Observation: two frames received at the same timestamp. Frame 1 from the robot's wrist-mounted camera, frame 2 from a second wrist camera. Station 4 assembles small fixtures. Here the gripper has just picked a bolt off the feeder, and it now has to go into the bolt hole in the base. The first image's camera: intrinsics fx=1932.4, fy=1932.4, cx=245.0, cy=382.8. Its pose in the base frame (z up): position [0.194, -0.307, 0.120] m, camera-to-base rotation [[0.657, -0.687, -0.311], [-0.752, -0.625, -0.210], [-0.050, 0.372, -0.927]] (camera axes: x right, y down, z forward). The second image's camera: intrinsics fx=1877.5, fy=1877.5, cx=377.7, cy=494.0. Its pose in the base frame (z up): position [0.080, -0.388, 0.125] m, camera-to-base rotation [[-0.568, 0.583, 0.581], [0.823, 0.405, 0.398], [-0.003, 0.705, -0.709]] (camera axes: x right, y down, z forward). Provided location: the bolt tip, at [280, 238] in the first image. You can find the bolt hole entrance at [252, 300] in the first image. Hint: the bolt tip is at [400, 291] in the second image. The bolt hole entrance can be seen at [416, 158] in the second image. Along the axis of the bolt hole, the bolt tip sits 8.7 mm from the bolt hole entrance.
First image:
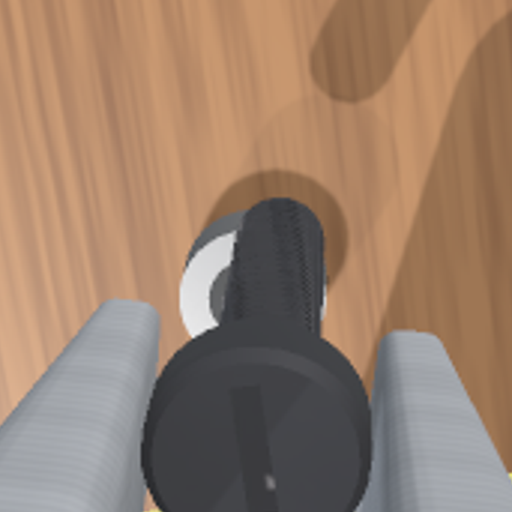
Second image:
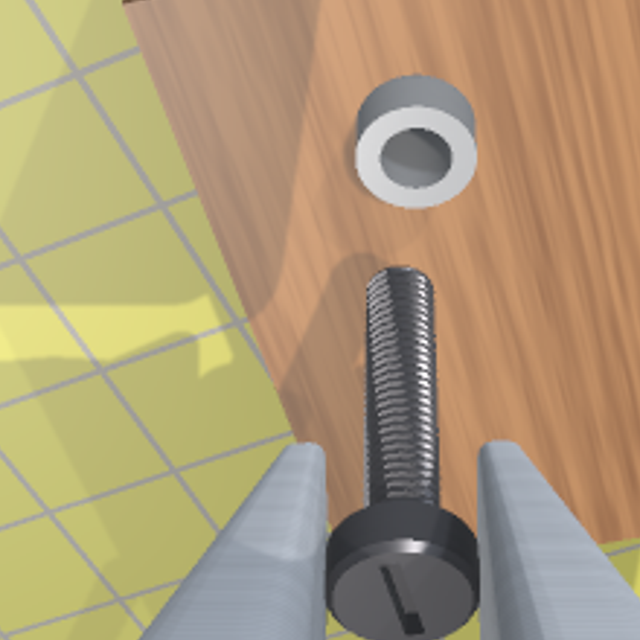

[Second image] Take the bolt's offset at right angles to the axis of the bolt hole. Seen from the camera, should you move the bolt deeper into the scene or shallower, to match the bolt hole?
Shallower
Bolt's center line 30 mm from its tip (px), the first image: [260, 415]
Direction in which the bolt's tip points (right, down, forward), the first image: [0.05, -0.37, 0.93]
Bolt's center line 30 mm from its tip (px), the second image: [402, 544]
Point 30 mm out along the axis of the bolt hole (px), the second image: [420, 390]
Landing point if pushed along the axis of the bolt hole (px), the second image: [399, 229]
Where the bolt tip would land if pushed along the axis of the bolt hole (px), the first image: [284, 201]
